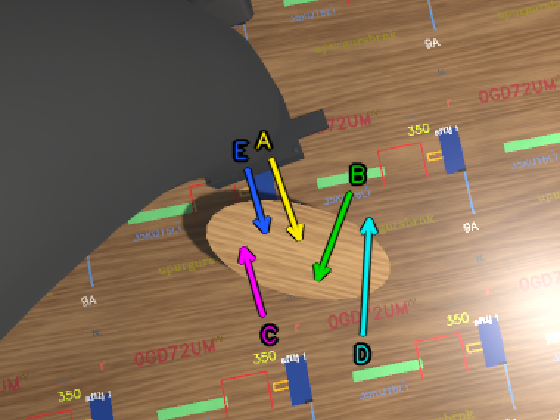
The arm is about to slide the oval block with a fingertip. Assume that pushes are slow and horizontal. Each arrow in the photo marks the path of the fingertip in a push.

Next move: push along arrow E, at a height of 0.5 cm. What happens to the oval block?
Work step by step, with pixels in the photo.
The push goes from (247, 170) to (265, 231).
In the photo, it goes mostly down.
The center of mass is at (300, 248).
The push's line passes left of the center of mass.
Pushing down, left of the center of mass, turns it counterclockwise.
Answer: It slides, and turns counterclockwise by about 15° (seen from above).
